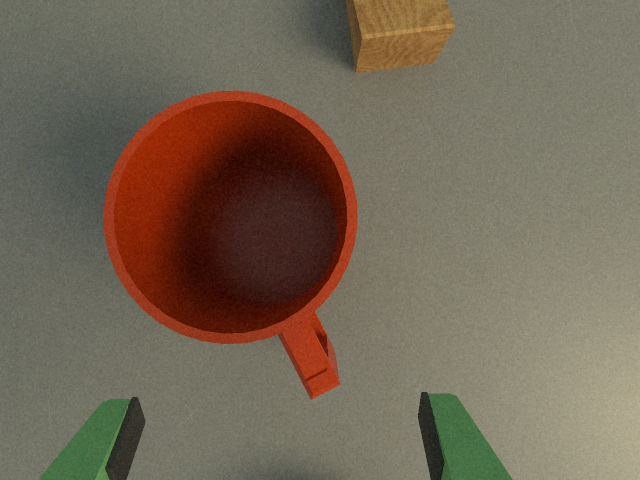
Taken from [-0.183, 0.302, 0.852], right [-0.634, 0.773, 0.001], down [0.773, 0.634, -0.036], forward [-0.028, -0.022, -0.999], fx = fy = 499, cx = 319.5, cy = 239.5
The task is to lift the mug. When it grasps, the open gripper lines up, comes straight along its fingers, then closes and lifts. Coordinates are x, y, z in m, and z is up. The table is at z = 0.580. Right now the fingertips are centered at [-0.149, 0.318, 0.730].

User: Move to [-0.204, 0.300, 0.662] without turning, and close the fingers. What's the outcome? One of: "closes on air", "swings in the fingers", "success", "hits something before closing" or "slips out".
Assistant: success

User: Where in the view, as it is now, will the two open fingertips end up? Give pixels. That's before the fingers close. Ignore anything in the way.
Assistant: [262, 212] and [437, 209]

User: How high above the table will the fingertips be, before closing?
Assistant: 0.082 m

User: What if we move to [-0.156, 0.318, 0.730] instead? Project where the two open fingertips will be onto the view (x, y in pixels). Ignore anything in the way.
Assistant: [162, 385] and [438, 380]

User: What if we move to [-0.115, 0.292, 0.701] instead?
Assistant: [37, 414] and [260, 410]
